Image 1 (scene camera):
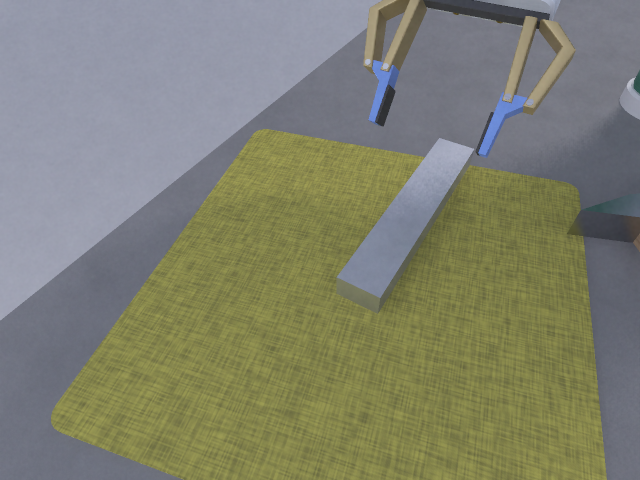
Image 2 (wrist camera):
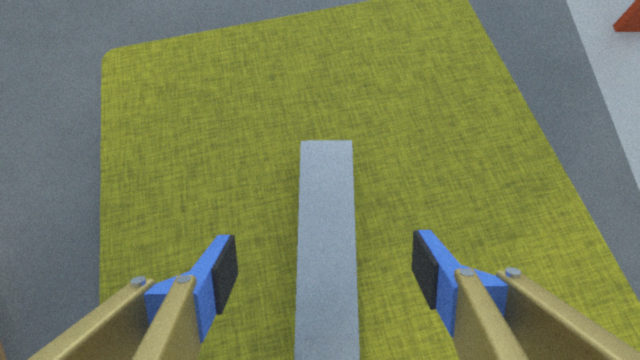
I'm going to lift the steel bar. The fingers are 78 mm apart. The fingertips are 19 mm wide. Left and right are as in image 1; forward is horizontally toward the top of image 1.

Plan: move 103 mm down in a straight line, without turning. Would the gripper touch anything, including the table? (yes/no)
yes
